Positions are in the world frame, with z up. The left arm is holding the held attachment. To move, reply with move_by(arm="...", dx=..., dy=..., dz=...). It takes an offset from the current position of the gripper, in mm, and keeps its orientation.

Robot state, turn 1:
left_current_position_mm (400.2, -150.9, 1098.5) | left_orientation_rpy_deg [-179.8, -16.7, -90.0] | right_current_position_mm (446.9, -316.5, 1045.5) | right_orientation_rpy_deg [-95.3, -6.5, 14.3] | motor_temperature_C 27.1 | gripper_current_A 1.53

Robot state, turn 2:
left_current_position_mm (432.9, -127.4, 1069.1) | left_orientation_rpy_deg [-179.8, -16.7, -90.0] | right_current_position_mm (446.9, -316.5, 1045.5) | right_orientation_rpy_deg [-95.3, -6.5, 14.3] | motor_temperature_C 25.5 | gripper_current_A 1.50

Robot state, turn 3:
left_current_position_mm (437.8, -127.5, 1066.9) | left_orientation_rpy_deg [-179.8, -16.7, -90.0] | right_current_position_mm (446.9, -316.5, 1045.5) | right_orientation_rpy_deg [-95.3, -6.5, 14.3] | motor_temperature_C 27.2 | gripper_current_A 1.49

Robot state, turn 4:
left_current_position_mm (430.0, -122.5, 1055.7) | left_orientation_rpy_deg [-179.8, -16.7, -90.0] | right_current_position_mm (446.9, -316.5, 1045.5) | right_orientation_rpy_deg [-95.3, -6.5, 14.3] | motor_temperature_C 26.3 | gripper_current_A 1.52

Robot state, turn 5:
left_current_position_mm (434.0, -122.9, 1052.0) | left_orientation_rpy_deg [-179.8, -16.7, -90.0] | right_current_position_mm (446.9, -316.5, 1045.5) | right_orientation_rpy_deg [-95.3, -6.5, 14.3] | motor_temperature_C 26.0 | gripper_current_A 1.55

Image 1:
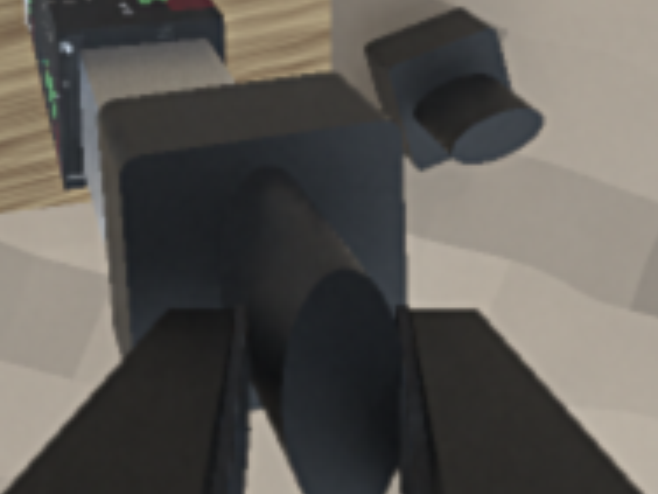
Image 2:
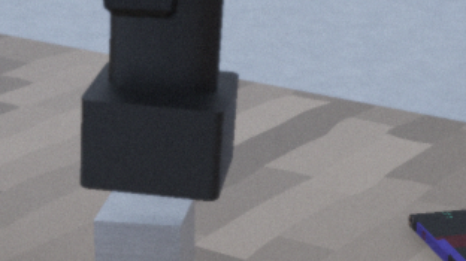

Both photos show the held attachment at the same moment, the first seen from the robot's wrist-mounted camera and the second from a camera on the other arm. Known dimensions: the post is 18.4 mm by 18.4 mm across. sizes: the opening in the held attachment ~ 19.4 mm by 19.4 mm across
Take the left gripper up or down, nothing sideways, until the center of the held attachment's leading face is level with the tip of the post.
move_by(arm="left", dx=0.0, dy=0.0, dz=-9.5)
